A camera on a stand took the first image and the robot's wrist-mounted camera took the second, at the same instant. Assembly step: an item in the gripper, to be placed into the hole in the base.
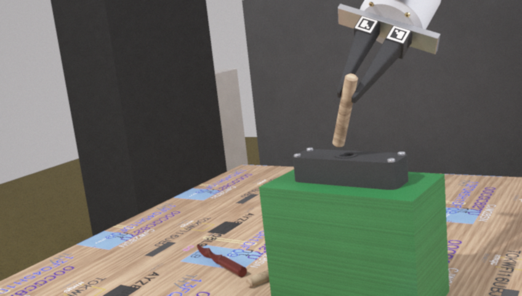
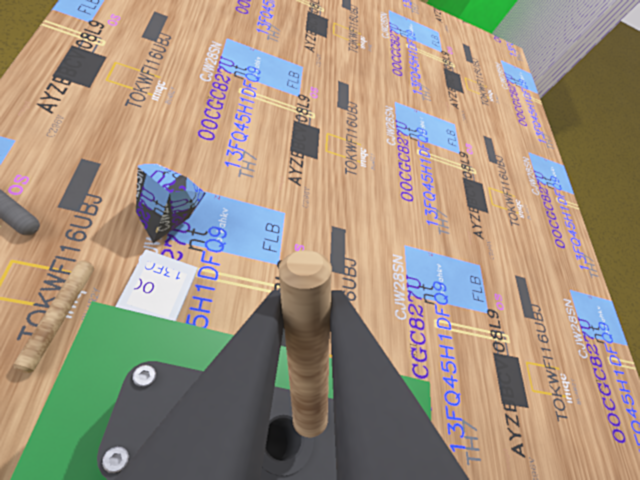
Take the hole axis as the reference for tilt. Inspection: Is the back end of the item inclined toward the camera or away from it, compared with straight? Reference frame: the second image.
The back end is inclined 14° toward the camera.
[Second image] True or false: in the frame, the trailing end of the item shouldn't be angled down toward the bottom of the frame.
False
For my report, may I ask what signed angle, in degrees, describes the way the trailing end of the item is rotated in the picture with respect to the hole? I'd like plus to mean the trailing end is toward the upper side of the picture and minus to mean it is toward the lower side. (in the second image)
+23°
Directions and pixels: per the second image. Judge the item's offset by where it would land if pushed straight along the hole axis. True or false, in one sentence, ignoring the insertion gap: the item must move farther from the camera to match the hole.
False, it must not move farther from the camera.
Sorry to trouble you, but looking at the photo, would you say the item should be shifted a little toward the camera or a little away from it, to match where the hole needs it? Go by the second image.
toward
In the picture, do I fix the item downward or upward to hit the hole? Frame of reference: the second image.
Fix it downward in the picture.
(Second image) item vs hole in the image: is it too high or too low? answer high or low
high
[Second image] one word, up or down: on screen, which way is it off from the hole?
up
